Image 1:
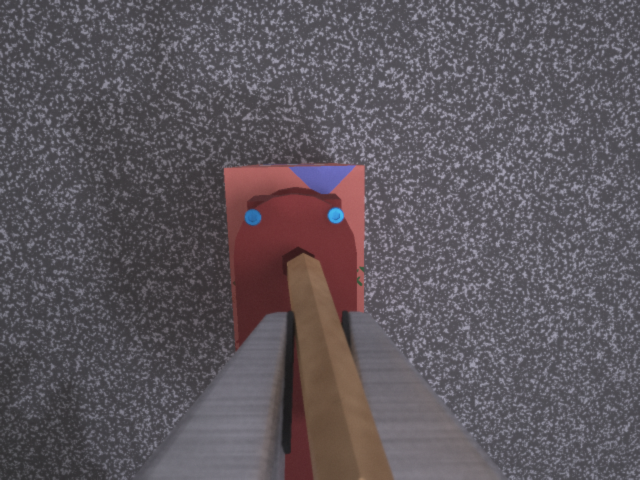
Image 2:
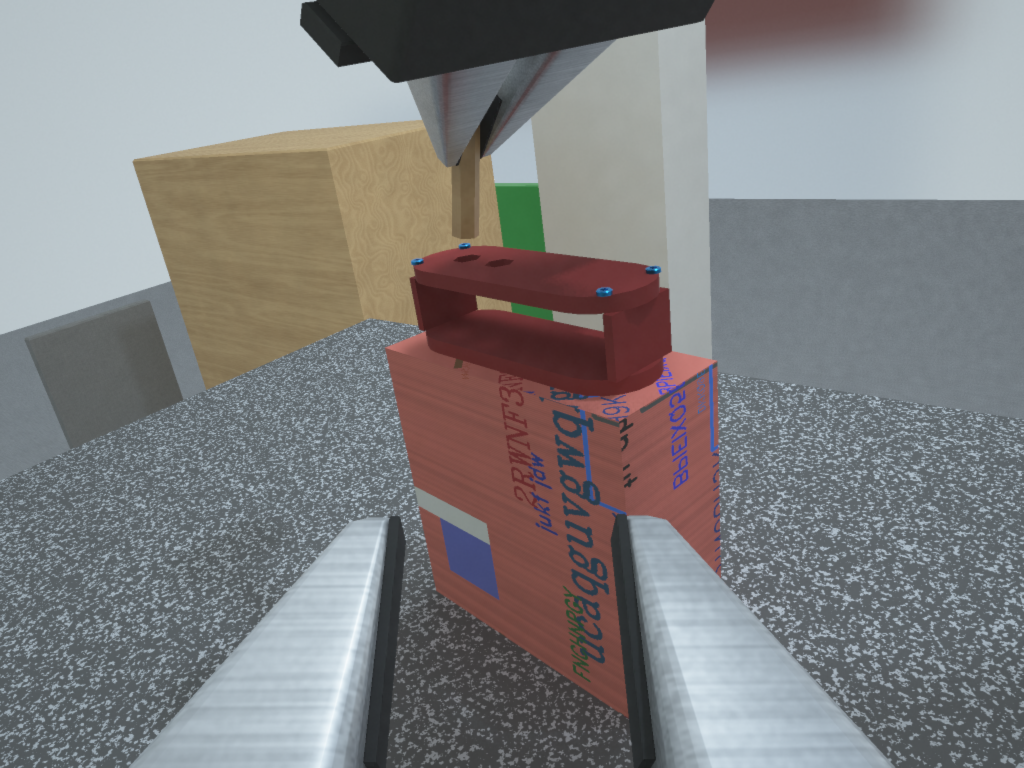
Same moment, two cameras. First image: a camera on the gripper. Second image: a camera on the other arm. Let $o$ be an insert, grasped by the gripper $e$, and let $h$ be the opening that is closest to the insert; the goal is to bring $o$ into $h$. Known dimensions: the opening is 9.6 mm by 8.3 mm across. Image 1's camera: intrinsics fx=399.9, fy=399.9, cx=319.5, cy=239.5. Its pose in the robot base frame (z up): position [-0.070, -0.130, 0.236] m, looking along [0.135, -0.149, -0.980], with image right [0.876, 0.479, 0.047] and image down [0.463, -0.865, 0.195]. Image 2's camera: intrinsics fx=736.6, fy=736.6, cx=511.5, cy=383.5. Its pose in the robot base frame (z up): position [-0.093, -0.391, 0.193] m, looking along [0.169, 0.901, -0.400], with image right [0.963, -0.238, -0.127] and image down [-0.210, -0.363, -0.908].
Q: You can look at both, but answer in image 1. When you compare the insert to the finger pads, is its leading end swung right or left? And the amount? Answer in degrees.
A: left, 7 deg
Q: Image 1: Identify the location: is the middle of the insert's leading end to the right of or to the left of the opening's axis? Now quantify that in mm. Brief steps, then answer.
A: Leading end at [303, 270], opening at [298, 264]
Gap along the axis ≈ 7.2 mm
Pushed straight in, it lands at [303, 262]
Its miss has a component of 4.6 px right
Scale that way ≈ 3.86 px/mm
Offset = 4.6 / 3.86 = 1.2 mm
Answer: right, 1.2 mm
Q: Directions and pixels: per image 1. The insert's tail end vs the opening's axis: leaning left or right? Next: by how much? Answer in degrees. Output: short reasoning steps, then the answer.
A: Leading end at [303, 270]
50 mm back along its center line: [340, 429]
If it were straight, that would be at [306, 383]
The difference has a component of 34.5 px right
At about 8.2 px/mm, that's 34.5 / 8.2 = 4.2 mm
Its tail end leans asin(4.2 / 50) = 5° that way, so its leading end points left
Answer: right, 5 deg
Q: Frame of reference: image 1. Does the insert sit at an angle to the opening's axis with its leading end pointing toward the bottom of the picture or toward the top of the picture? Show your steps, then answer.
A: Leading end at [303, 270]
50 mm back along its center line: [340, 429]
If it were straight, that would be at [306, 383]
The difference has a component of 51.0 px toward the bottom of the picture
At about 7.38 px/mm, that's 51.0 / 7.38 = 6.9 mm
Its tail end leans asin(6.9 / 50) = 8° that way, so its leading end points toward the top of the picture
Answer: up
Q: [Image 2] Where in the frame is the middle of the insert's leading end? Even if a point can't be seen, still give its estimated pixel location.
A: [465, 235]
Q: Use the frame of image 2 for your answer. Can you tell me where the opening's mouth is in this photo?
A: [467, 258]
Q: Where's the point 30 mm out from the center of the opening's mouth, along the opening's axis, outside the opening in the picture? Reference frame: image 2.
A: [452, 164]
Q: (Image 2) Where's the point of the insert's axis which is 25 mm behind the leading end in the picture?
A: [465, 156]
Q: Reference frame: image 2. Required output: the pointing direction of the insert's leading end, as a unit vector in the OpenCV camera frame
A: [-0.03, 0.90, 0.44]
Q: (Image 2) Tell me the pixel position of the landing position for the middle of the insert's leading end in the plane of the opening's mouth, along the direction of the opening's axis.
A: [468, 257]
